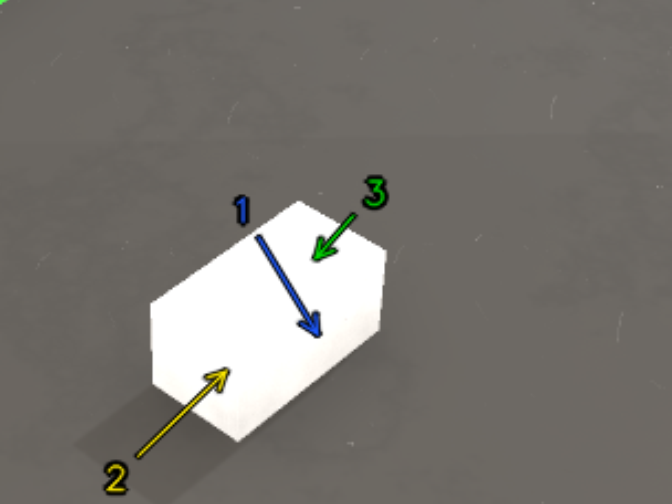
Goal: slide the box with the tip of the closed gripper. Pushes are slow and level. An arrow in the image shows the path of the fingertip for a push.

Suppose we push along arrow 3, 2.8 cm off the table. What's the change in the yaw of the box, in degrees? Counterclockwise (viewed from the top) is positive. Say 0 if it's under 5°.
0
